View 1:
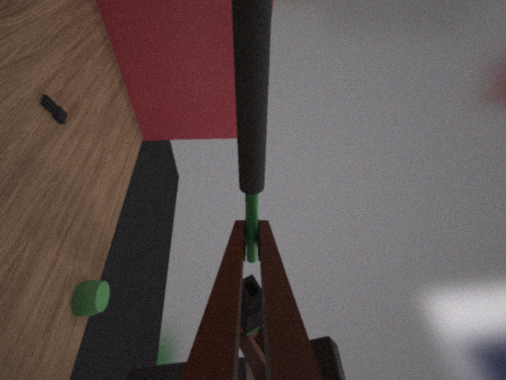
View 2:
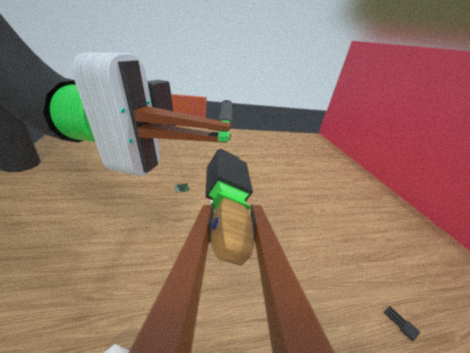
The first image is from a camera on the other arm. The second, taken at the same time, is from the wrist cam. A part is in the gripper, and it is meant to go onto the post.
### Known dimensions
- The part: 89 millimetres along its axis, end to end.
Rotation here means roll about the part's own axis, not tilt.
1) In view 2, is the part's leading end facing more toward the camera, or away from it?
away

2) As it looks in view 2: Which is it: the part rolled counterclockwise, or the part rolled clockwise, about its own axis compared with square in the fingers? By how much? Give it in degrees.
clockwise, 30.1°

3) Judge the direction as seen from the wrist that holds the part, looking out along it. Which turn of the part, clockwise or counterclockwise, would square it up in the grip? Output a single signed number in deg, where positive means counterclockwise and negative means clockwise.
30.1

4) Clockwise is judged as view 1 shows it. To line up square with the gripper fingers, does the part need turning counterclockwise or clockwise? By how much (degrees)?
clockwise, 30.1°
